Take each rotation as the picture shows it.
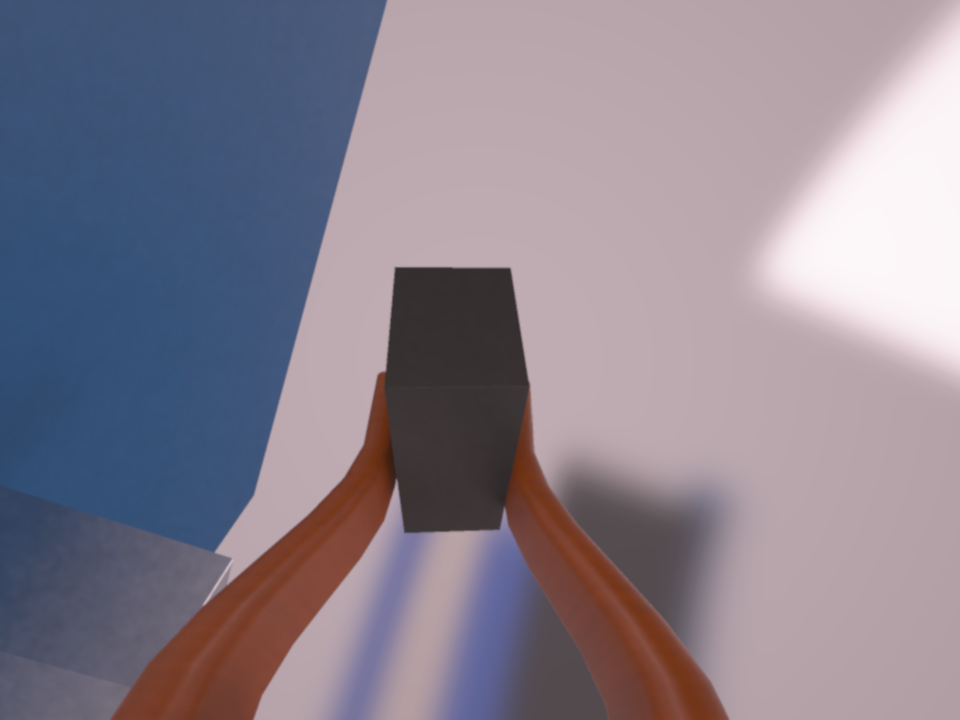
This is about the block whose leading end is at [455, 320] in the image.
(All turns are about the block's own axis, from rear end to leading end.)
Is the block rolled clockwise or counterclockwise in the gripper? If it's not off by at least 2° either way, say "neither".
counterclockwise

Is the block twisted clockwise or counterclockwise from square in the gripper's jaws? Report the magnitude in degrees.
counterclockwise, 4°
